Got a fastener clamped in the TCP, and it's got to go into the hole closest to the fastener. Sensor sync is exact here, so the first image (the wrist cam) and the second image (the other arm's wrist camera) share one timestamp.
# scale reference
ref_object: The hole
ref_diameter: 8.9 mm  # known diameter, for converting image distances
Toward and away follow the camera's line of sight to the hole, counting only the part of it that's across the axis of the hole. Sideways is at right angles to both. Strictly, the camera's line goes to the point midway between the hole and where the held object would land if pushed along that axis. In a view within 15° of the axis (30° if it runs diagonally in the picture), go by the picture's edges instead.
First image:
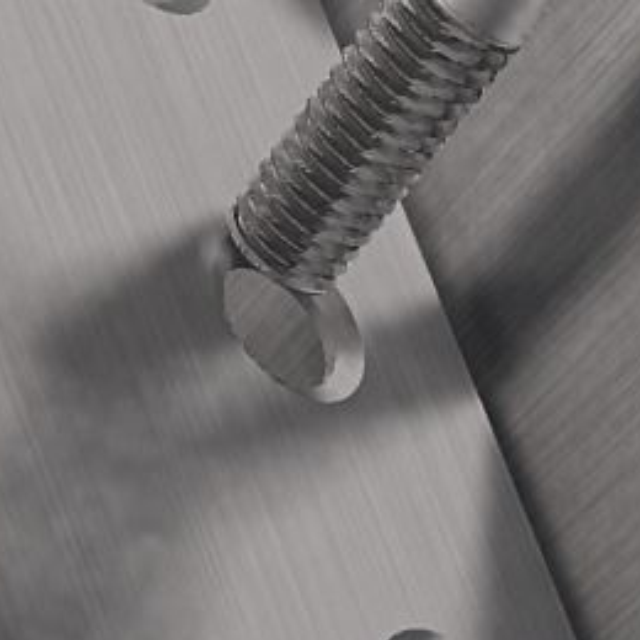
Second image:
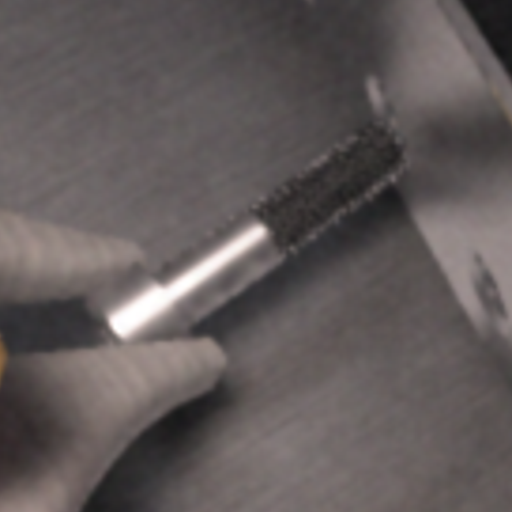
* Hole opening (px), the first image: (290, 315)
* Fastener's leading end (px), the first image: (278, 251)
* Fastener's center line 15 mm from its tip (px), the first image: (417, 67)
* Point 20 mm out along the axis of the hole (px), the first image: (513, 134)
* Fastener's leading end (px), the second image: (393, 144)
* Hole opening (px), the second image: (386, 117)
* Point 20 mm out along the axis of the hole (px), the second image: (240, 180)
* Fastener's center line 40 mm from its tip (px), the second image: (124, 332)
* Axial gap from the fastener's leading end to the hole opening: 1.0 mm
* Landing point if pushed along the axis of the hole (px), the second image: (400, 141)
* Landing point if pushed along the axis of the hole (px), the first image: (268, 259)
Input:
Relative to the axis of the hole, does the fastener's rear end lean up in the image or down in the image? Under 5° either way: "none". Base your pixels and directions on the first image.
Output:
Up
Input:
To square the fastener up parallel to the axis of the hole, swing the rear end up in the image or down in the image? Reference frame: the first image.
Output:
Down
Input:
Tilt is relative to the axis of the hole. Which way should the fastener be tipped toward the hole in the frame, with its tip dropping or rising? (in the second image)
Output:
dropping
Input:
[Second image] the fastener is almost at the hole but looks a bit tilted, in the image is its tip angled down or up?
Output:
its tip is angled up.
